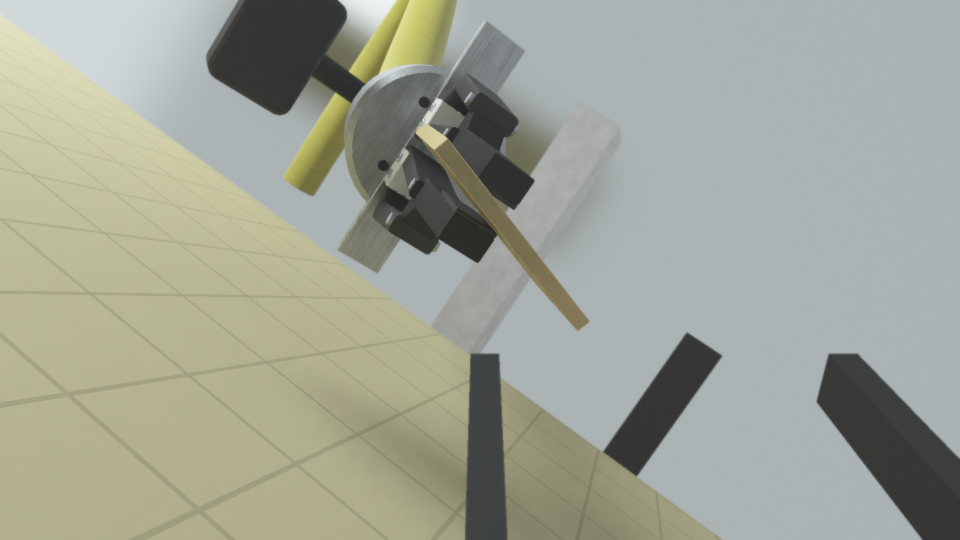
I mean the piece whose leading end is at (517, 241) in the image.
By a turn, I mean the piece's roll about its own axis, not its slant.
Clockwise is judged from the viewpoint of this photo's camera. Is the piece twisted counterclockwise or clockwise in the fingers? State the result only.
Clockwise
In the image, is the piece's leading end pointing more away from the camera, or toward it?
Toward
